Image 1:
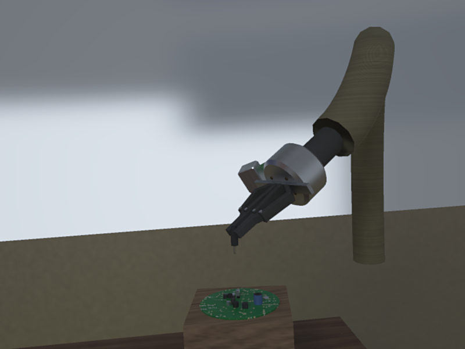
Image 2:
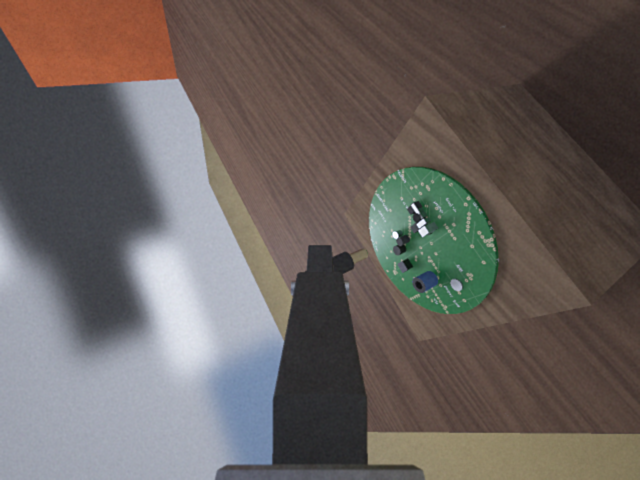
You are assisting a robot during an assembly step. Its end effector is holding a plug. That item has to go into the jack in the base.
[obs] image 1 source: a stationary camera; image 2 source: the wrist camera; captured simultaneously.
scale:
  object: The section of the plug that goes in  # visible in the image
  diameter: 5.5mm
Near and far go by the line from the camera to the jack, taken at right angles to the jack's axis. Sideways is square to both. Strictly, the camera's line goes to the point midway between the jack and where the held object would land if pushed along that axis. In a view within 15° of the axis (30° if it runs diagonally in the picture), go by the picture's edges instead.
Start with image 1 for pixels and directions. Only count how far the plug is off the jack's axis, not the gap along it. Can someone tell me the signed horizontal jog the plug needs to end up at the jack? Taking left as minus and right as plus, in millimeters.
+26 mm
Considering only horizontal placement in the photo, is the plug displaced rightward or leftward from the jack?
It's displaced leftward.
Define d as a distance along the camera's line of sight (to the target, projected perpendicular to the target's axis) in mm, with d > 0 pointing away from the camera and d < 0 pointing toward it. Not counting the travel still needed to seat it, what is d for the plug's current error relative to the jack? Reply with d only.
33
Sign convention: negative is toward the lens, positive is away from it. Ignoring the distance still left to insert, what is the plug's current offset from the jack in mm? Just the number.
33
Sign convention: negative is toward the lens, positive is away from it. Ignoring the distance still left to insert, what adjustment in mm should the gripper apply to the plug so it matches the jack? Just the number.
-33
